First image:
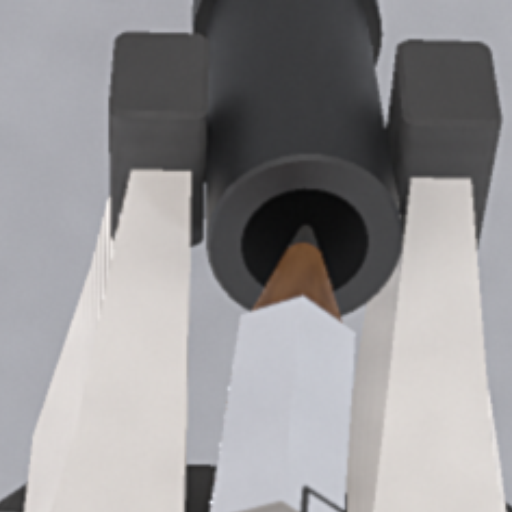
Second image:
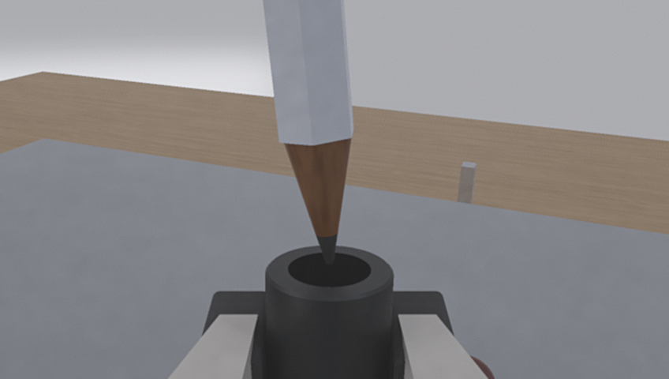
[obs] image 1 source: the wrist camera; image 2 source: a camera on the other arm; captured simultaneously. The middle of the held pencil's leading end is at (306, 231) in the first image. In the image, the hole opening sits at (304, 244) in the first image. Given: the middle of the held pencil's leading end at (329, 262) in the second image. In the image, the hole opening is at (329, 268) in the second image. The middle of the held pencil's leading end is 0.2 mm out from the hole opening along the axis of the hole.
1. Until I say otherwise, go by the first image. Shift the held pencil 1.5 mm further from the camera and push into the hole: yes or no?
No. Swing the held pencil's tail end 6° to the right, pivoting on its leading end. Then make that move, and push it straight in.
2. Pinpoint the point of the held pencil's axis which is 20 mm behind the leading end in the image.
(291, 365)
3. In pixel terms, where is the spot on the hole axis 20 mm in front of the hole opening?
(316, 377)
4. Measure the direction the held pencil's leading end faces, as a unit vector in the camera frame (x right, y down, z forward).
[0.11, -0.65, 0.75]
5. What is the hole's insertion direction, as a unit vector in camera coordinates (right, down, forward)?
[0.01, -0.65, 0.76]
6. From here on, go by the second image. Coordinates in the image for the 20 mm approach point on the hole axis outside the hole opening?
(331, 123)
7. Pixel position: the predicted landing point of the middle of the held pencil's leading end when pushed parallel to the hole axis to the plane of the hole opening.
(329, 264)
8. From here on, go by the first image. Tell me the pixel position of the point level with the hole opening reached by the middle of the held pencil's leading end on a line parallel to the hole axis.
(305, 229)
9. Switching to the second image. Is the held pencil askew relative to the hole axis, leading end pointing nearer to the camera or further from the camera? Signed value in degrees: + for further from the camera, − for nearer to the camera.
+1
